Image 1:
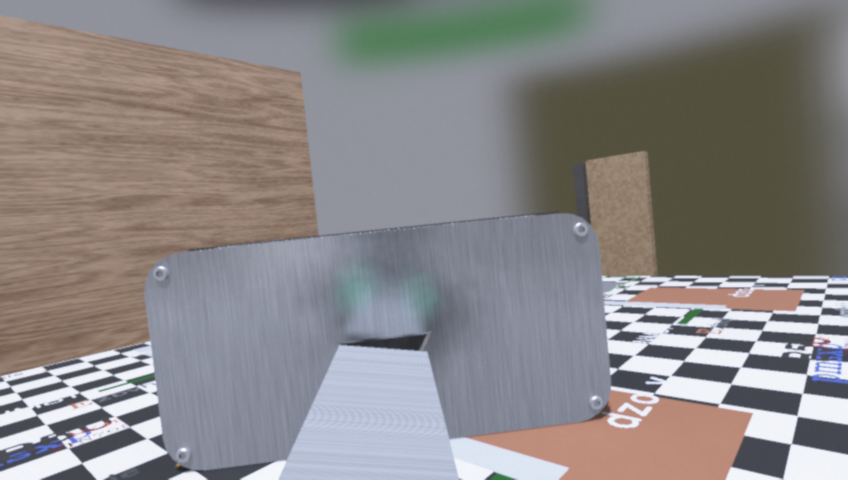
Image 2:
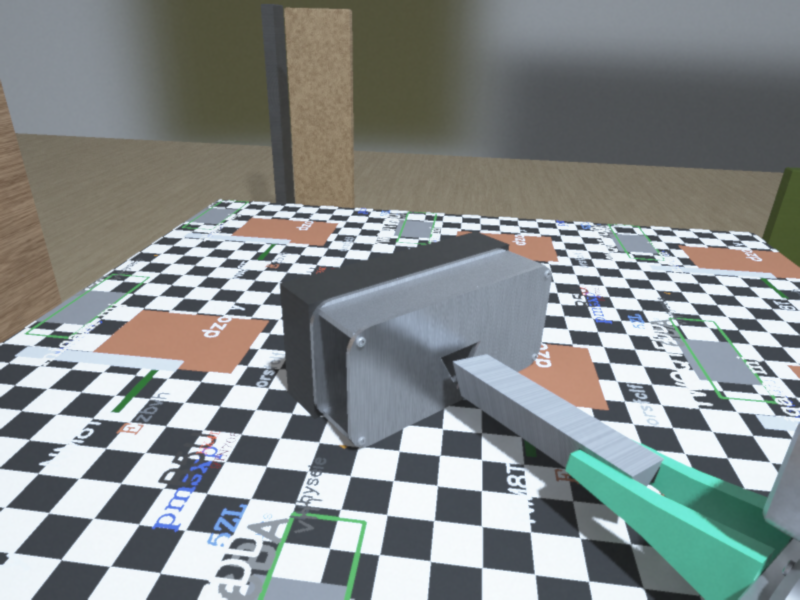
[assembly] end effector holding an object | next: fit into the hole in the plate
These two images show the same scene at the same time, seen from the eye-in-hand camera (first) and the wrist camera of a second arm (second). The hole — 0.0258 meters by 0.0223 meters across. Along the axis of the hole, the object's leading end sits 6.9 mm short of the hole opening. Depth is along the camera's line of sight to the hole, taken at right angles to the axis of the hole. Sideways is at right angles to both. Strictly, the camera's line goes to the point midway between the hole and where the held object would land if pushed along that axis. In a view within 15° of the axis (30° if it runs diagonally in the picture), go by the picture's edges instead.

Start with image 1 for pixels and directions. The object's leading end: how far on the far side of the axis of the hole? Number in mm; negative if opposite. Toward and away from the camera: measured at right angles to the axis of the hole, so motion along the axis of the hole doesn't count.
0.6
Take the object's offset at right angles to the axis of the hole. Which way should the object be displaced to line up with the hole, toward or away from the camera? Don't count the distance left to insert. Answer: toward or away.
toward
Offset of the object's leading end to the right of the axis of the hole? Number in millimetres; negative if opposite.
-1.4
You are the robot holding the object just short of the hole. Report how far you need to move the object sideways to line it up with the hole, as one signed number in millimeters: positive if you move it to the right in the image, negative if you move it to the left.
+1.4 mm
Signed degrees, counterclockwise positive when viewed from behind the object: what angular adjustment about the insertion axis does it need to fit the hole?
+11
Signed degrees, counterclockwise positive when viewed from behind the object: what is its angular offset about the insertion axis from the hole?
-11
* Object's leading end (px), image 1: [381, 373]
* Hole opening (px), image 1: [386, 364]
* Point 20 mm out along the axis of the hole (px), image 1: [385, 387]
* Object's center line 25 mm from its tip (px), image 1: [378, 408]
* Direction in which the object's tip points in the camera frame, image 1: [-0.06, -0.03, 1.00]
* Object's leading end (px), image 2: [467, 370]
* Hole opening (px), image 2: [459, 362]
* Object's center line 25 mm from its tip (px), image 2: [504, 394]
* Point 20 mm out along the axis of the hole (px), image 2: [488, 381]
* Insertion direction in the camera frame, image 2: [-0.62, -0.36, 0.69]
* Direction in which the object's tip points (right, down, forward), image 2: [-0.62, -0.36, 0.69]
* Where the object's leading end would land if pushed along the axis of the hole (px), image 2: [457, 364]
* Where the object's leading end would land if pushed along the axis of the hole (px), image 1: [382, 366]
